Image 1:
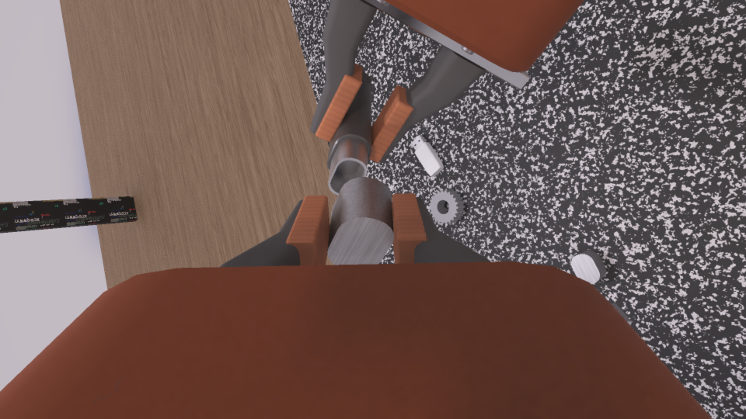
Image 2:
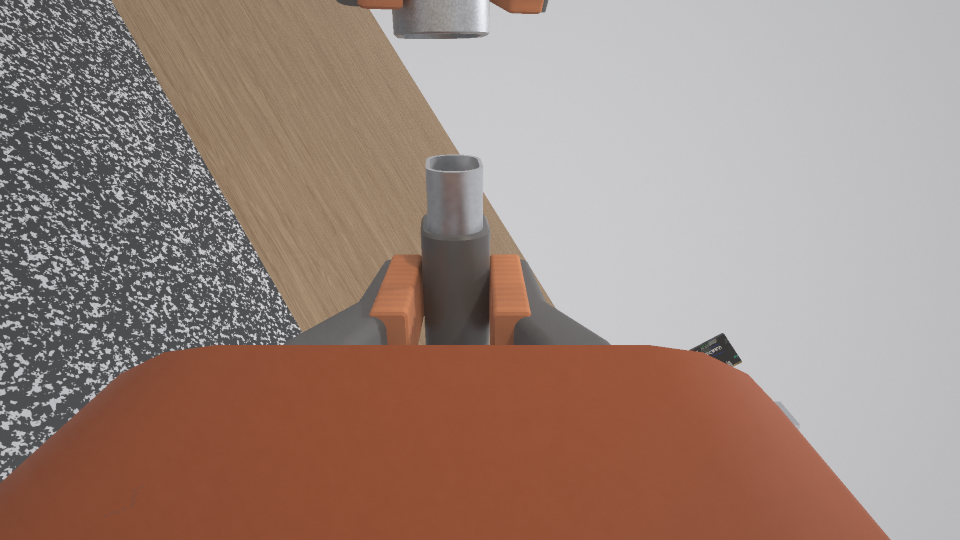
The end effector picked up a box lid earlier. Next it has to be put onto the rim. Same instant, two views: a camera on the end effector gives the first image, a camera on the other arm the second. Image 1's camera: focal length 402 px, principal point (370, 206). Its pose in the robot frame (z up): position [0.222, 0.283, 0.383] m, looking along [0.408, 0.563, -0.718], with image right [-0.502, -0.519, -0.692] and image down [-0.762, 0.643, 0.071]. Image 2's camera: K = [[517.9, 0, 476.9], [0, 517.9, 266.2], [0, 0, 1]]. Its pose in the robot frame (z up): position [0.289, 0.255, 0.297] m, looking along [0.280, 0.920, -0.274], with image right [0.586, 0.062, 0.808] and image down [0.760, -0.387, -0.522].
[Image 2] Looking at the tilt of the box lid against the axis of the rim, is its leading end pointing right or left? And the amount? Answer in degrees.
1° right
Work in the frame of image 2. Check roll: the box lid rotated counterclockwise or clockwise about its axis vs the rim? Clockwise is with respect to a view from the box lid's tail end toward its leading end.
counterclockwise
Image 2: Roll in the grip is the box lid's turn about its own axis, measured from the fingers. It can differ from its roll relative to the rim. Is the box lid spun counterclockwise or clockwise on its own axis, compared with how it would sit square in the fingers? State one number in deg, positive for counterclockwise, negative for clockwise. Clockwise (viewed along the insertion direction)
-23
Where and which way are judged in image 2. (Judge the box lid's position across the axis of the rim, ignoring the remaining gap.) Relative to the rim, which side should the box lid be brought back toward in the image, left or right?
Right
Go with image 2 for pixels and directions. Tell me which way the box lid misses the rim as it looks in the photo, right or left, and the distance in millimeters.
Left, 2.0 millimeters
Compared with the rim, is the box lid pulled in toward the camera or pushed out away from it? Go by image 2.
Pulled in
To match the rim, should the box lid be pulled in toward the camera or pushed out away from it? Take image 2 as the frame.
Pushed out
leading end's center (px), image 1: (361, 204)
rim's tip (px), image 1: (347, 178)
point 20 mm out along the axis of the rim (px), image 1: (345, 211)
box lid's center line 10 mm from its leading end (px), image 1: (360, 225)
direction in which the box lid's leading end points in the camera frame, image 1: [0.00, -0.68, 0.74]
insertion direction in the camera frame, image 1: [0.00, -0.66, 0.75]
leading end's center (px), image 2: (441, 36)
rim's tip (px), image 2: (453, 162)
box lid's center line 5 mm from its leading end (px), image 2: (440, 6)
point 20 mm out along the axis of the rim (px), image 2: (452, 67)
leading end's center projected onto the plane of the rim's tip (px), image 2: (444, 172)
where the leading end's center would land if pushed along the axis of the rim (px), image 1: (362, 160)
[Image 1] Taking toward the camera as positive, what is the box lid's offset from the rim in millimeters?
8.6 mm
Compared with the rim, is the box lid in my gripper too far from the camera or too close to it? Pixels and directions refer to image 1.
It's too close to the camera.
